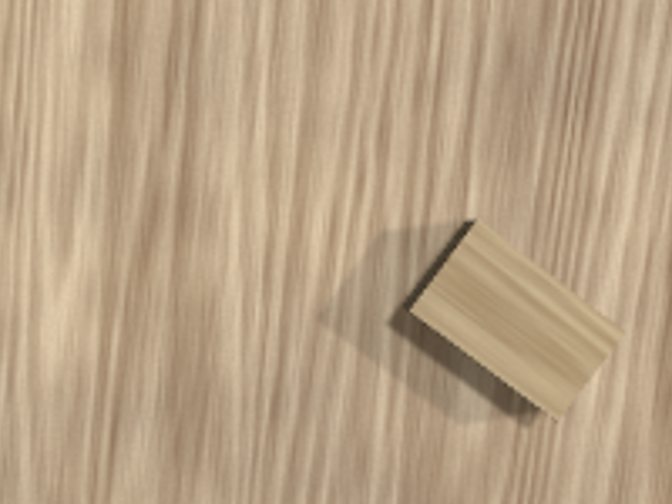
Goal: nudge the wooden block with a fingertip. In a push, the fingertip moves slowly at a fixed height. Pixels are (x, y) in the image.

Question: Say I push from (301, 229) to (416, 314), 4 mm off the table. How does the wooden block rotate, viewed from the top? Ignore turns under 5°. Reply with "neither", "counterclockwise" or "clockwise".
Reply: counterclockwise
